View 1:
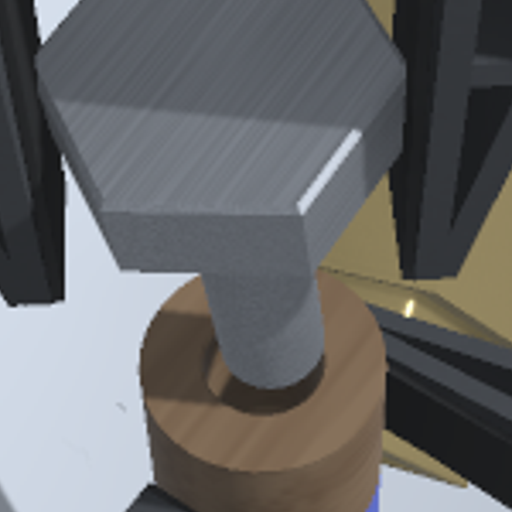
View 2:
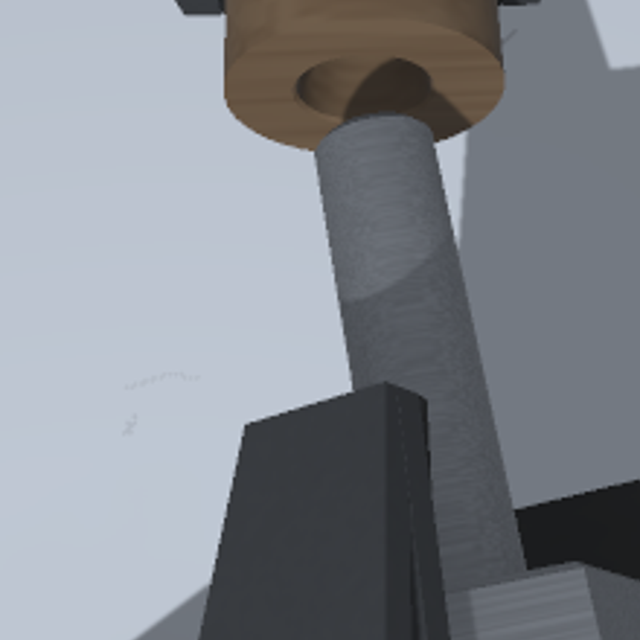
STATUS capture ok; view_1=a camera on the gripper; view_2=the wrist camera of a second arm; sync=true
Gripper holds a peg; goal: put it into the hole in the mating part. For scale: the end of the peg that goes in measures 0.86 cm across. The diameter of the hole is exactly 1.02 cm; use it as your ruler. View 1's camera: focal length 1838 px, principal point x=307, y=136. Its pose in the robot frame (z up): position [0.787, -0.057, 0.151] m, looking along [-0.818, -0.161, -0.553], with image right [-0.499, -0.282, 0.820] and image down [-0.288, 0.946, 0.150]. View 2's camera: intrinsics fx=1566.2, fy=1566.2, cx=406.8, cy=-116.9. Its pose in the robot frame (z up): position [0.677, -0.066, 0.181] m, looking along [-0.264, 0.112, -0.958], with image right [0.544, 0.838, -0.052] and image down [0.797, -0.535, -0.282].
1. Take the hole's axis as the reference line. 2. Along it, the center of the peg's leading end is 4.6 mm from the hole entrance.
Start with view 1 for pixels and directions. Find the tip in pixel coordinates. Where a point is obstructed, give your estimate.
x=273, y=343
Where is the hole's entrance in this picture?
x=262, y=360
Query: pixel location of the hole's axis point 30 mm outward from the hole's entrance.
x=253, y=142
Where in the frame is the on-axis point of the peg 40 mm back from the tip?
x=218, y=78
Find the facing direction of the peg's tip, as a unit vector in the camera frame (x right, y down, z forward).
[0.07, 0.52, 0.85]
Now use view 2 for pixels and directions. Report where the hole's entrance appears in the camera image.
x=364, y=90
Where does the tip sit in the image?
x=372, y=137
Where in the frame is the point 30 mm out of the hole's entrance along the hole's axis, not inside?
x=377, y=508
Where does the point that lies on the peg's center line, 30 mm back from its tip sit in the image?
x=454, y=571
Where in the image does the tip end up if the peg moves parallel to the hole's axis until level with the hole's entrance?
x=370, y=81
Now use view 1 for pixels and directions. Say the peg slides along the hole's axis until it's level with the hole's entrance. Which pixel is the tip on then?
x=274, y=373
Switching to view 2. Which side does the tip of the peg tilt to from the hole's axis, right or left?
Left
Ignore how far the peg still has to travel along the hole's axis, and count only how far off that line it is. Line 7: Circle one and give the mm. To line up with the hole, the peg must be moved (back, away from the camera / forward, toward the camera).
Back, away from the camera, 1.5 mm
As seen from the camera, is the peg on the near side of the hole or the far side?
near
